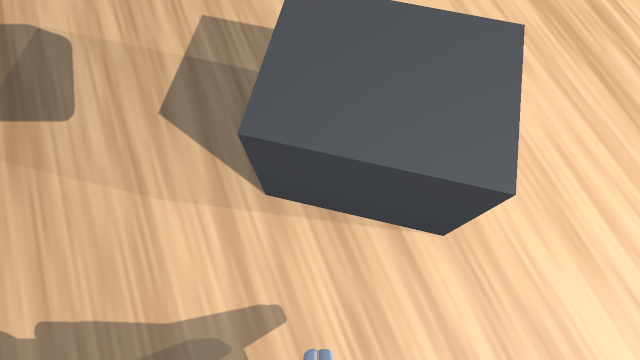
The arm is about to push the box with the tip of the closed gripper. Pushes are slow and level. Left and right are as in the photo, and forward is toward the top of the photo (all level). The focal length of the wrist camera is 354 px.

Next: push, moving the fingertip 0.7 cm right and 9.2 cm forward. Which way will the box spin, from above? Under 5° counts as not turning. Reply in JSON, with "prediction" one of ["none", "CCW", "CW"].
{"prediction": "CW"}

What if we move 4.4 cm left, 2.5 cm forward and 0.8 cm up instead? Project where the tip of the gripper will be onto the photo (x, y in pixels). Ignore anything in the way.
[190, 277]

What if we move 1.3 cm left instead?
[281, 353]
